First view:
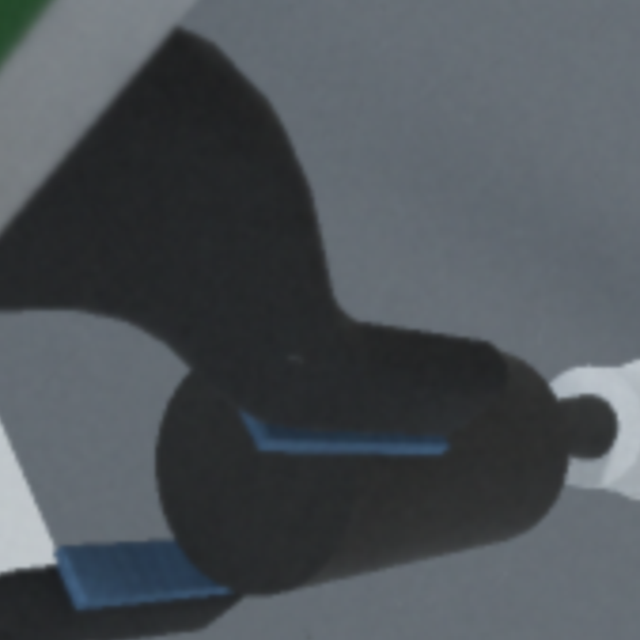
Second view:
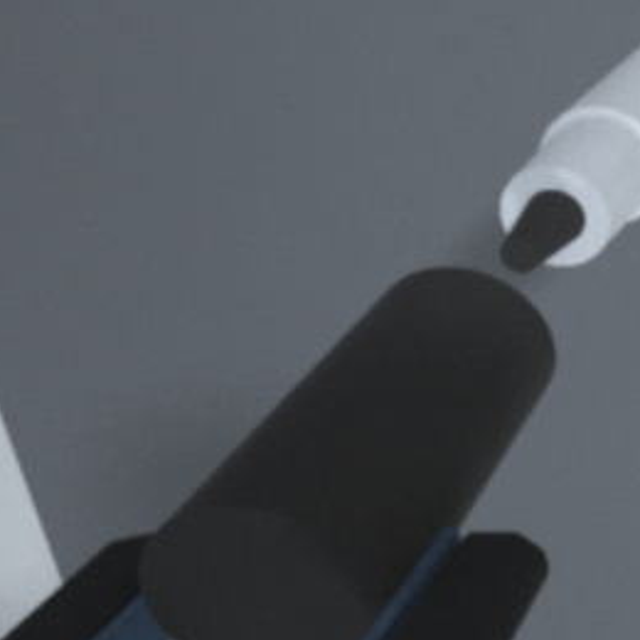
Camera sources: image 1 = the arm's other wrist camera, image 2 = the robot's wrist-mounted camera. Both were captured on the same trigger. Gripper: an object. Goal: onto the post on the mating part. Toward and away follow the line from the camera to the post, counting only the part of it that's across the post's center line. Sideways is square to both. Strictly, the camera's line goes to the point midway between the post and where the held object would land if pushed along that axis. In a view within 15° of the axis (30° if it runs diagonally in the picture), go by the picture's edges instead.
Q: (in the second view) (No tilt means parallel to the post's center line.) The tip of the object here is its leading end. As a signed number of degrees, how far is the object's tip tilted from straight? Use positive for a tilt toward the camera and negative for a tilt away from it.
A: +3°
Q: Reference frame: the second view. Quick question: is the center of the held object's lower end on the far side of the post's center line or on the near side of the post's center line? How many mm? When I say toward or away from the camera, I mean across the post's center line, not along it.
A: Far side, 2.0 mm
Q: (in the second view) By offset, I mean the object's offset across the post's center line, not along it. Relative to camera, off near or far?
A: Far
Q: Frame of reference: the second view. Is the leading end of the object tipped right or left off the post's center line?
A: Left
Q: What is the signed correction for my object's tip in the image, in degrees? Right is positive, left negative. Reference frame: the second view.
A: 2°
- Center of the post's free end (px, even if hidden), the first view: [539, 425]
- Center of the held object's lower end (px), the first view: [480, 446]
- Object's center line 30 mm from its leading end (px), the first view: [290, 466]
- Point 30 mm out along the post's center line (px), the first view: [373, 417]
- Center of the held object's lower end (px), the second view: [466, 342]
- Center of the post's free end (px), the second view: [519, 255]
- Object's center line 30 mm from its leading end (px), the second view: [302, 554]
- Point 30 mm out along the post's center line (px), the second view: [385, 399]
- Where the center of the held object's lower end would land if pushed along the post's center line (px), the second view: [523, 278]
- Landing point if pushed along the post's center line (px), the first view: [553, 447]
